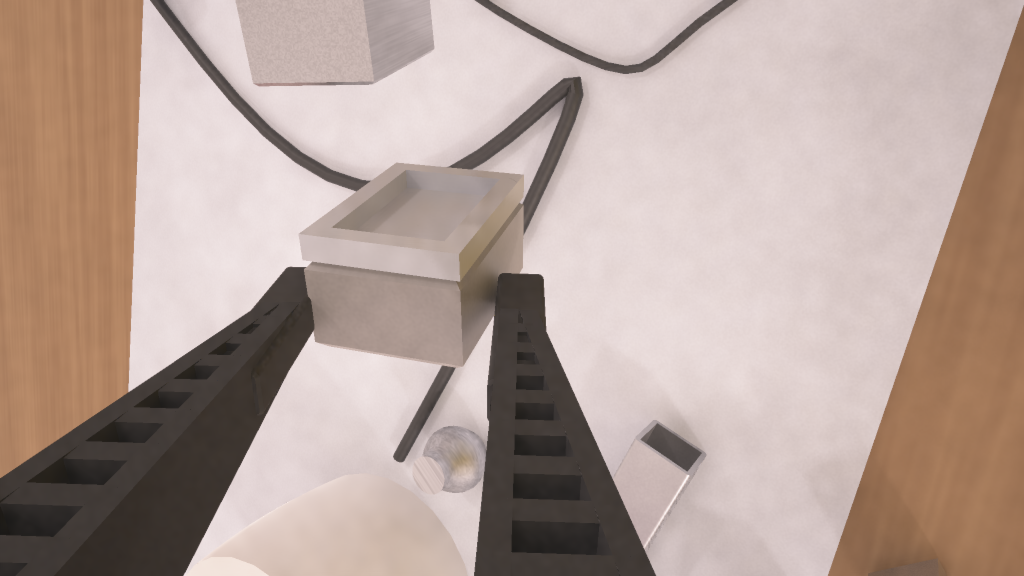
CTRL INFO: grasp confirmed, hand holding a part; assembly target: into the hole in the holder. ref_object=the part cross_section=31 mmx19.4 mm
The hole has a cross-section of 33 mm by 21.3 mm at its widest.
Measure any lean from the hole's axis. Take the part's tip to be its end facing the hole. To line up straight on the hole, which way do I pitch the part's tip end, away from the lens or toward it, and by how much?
Away from the lens, 2°

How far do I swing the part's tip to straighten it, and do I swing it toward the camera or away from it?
2°, away from the camera

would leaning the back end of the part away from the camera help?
no

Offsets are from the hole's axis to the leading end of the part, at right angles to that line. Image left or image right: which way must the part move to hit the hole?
Image right

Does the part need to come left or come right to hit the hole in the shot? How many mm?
Right, 10.4 mm

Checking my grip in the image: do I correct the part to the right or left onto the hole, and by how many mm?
Right, 10.4 mm

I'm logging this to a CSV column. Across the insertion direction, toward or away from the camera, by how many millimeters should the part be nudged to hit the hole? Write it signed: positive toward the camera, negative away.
-4.3

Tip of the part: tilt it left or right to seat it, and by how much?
Left by 3°

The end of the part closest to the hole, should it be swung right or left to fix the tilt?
It should be swung left.
